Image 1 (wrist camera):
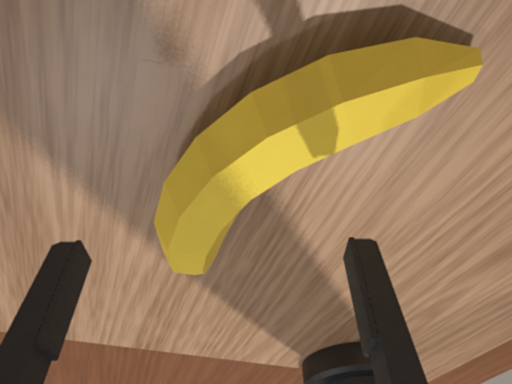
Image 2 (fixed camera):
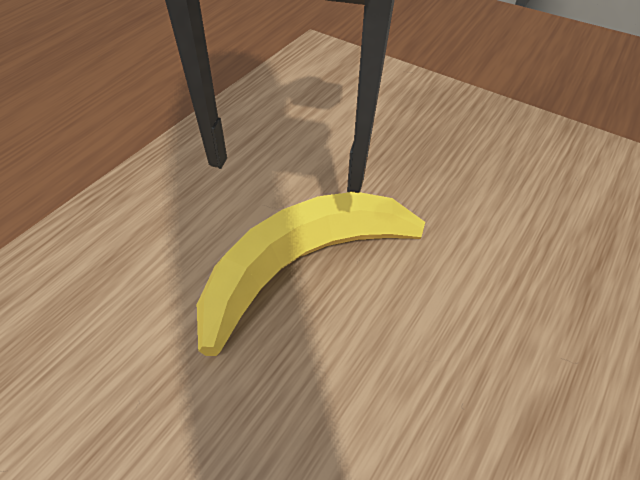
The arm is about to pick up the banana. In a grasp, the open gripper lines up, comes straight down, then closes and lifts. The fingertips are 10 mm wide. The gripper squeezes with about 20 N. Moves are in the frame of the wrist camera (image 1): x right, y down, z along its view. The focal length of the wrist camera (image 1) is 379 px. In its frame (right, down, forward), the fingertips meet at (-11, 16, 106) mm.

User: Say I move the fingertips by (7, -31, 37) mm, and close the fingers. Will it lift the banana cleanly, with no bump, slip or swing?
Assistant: Yes
